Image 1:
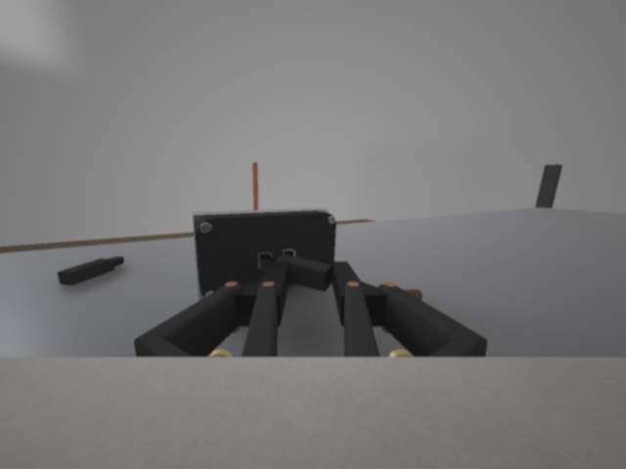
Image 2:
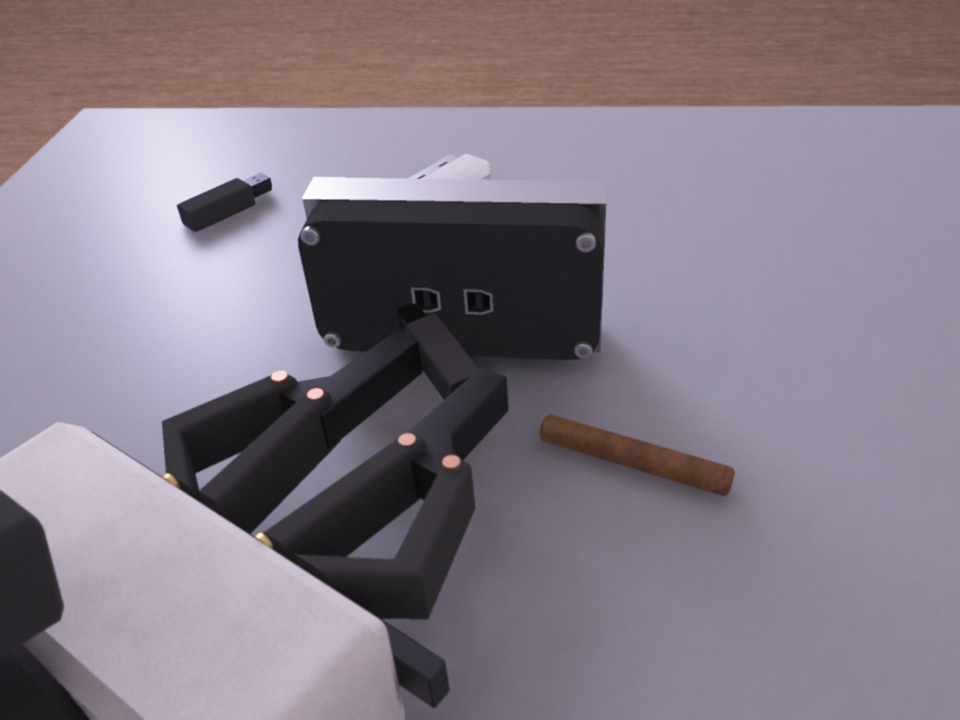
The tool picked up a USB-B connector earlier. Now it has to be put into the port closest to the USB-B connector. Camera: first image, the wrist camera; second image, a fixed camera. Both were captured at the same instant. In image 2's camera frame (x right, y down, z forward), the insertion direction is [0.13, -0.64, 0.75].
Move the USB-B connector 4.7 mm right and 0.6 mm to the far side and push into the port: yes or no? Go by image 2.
No. Swing the USB-B connector's back end 33 degrees left and 11 degrees to the far side, pivoting on its tip. Then make that move, and push it straight in.
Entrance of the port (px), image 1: (265, 259)
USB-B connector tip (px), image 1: (264, 262)
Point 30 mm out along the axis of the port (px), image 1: (281, 275)
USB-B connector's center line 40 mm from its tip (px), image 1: (320, 276)
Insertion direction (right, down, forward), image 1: [-0.49, -0.19, 0.85]
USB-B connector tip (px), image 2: (408, 313)
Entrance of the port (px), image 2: (426, 300)
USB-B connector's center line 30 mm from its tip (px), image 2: (446, 365)
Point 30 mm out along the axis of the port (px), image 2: (409, 356)
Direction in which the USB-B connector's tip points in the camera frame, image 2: [-0.46, -0.57, 0.68]
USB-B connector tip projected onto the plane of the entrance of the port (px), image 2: (413, 295)
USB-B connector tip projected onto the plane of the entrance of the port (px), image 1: (259, 257)
